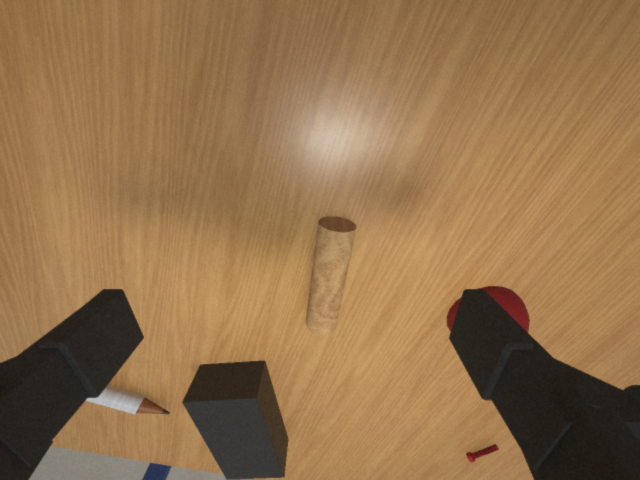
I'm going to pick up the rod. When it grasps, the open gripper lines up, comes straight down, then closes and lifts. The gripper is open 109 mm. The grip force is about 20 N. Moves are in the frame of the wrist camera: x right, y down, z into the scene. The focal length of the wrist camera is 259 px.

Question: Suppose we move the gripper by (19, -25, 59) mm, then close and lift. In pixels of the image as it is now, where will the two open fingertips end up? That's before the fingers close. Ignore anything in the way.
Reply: (242, 240) and (434, 240)

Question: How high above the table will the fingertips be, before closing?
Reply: 34 mm

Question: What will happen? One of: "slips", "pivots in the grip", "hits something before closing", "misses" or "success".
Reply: misses

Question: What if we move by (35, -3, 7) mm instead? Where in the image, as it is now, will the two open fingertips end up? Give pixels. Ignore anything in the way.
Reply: (242, 299) and (539, 299)

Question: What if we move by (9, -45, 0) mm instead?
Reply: (162, 184) and (482, 183)

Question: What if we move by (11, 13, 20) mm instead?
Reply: (195, 331) and (455, 331)

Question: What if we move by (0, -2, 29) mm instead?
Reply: (180, 292) and (421, 292)

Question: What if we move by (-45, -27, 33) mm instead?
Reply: (89, 237) and (321, 237)

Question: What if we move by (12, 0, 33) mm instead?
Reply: (210, 294) and (442, 294)
